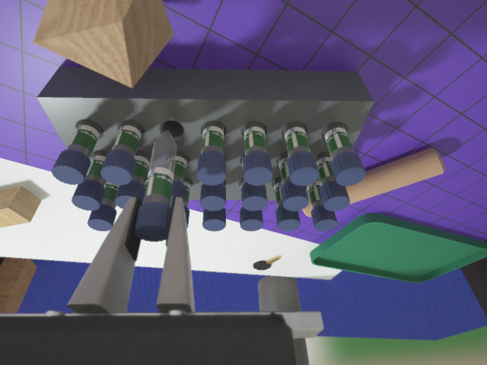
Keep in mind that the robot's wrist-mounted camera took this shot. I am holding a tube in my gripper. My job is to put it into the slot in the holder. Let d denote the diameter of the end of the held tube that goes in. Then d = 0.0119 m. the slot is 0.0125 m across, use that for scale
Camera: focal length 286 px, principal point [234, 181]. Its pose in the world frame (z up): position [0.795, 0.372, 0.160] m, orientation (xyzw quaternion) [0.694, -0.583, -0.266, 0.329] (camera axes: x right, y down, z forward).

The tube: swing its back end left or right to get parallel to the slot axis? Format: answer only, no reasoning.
left

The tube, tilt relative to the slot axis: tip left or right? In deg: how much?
2 deg left

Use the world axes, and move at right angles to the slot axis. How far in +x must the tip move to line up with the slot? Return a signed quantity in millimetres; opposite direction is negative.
-3.8

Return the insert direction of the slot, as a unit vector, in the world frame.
[0.00, 0.00, -1.00]

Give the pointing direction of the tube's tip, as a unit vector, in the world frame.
[0.02, 0.04, -1.00]

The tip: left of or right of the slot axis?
left

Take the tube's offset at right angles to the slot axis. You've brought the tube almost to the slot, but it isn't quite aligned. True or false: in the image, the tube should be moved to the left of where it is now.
False

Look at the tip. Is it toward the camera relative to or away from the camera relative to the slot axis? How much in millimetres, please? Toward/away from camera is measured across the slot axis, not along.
3.4 mm toward

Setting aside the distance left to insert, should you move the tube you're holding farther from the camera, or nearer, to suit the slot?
Farther

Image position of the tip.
[167, 132]

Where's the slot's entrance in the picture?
[172, 130]

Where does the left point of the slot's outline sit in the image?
[161, 127]

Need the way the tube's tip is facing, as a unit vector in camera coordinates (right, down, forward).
[-0.05, -0.78, 0.62]

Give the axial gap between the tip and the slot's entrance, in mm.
6.4

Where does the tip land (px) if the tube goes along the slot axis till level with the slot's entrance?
[168, 124]

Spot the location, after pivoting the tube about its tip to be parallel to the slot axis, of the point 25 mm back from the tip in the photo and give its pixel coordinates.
[160, 165]
